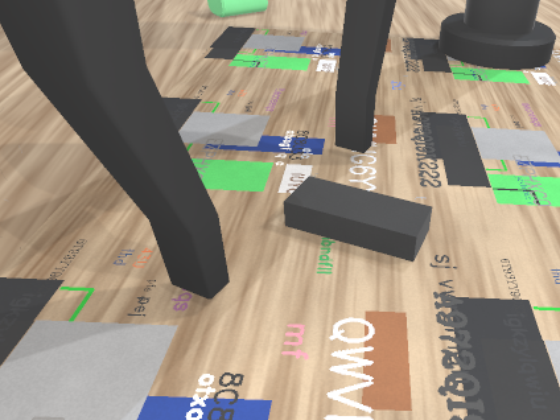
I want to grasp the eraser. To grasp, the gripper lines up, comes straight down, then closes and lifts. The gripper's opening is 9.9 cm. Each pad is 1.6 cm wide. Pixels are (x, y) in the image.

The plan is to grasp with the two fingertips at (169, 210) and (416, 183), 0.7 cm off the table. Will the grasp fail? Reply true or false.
true
